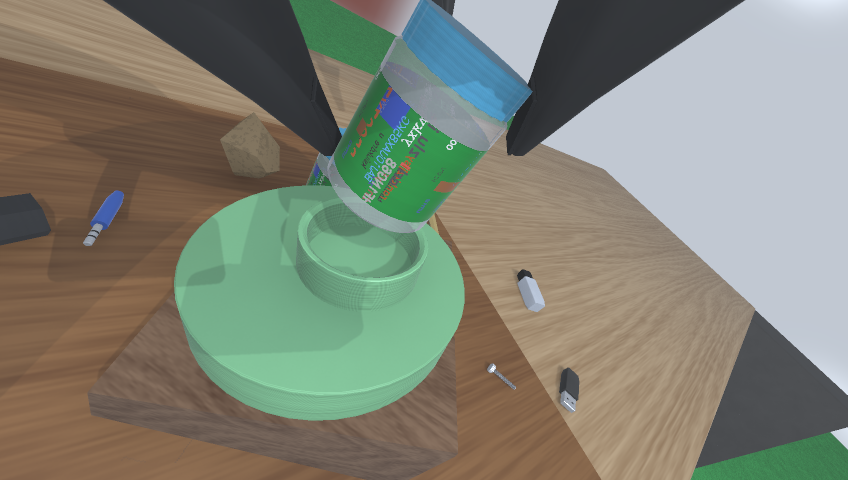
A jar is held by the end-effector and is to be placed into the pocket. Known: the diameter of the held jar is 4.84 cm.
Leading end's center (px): (378, 193)
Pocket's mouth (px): (366, 232)
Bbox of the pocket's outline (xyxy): [307, 199, 420, 274]
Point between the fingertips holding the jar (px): (423, 146)
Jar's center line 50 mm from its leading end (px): (446, 94)
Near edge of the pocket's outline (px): (357, 272)
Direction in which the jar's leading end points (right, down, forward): [-0.56, 0.63, 0.54]
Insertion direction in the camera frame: [-0.28, 0.74, 0.61]
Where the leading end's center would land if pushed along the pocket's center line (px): (369, 232)
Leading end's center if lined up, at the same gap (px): (375, 193)
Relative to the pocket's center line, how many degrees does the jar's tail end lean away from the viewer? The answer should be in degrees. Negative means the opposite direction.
-0.5
